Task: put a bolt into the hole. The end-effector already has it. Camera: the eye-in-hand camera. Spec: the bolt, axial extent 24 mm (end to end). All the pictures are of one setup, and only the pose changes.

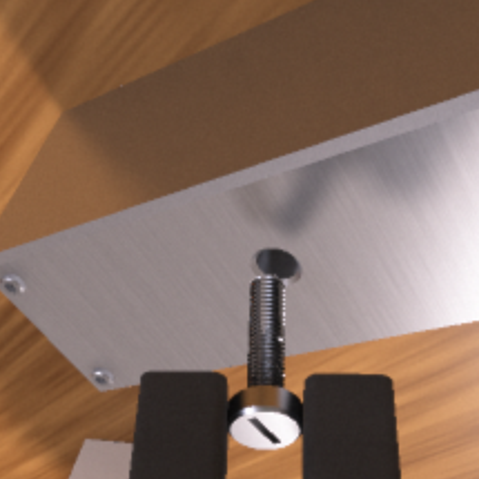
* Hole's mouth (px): (276,267)
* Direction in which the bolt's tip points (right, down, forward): [0.05, -0.81, 0.58]

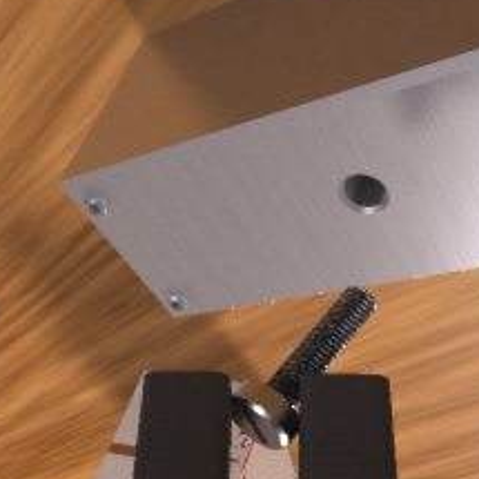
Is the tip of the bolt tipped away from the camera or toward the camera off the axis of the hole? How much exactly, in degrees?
5.5° toward
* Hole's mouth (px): (363,194)
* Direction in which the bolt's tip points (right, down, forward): [0.61, -0.70, 0.37]

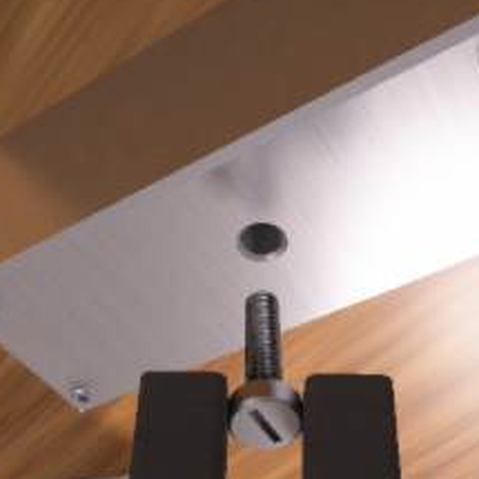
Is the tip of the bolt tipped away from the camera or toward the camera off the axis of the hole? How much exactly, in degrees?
6.7° away
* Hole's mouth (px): (261,242)
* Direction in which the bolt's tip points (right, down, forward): [0.02, -0.69, 0.72]

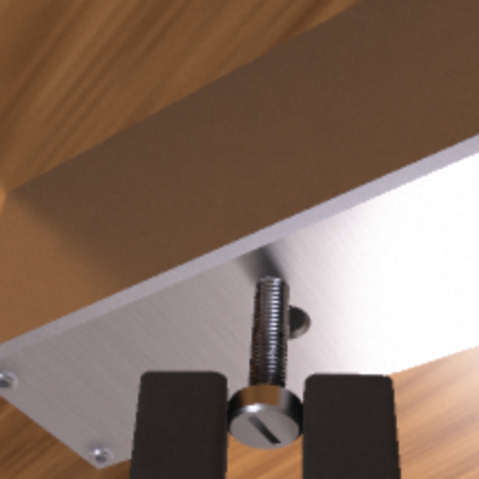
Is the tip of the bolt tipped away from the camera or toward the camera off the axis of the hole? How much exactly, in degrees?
0.1° toward
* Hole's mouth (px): (284,323)
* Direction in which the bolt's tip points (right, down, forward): [0.08, -0.79, 0.60]

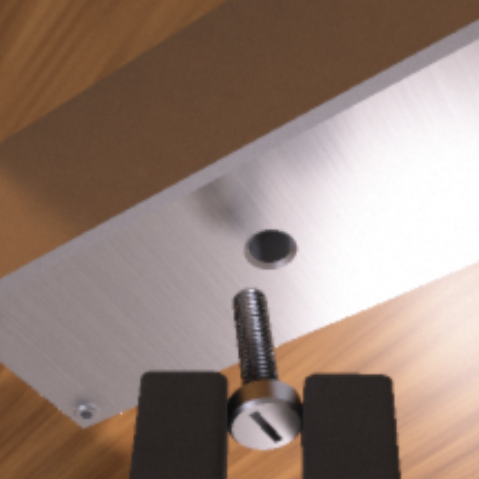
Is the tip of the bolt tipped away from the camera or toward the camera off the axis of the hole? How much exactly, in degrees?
4.3° away
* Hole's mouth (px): (270,250)
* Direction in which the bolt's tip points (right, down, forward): [-0.06, -0.71, 0.70]

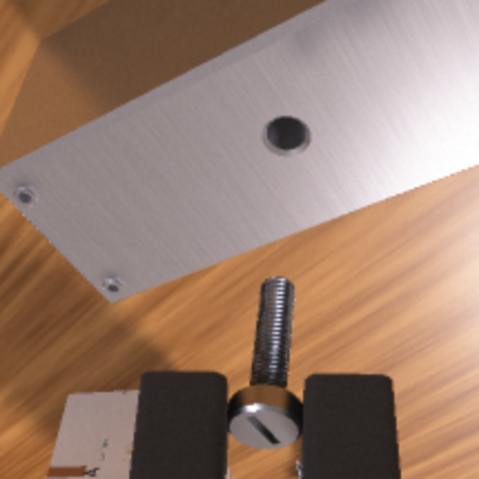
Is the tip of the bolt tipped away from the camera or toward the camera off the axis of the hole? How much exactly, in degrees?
0.0°
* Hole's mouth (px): (286,136)
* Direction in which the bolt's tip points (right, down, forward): [0.12, -0.80, 0.59]

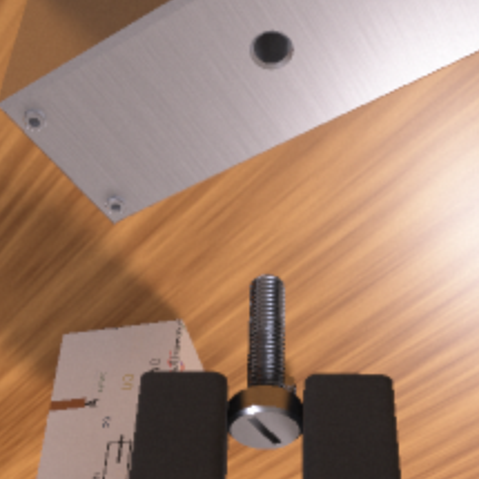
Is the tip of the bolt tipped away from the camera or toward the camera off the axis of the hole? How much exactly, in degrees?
0.0°
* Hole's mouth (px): (271,50)
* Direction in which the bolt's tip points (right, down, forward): [0.05, -0.81, 0.58]

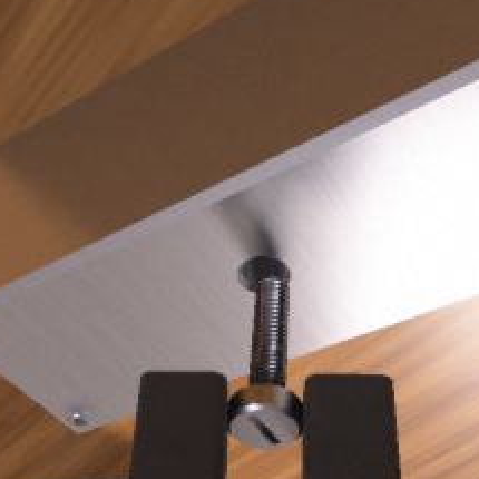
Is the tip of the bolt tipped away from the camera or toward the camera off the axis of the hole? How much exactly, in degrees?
0.7° away
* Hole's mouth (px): (263,275)
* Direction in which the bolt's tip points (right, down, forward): [0.09, -0.79, 0.61]
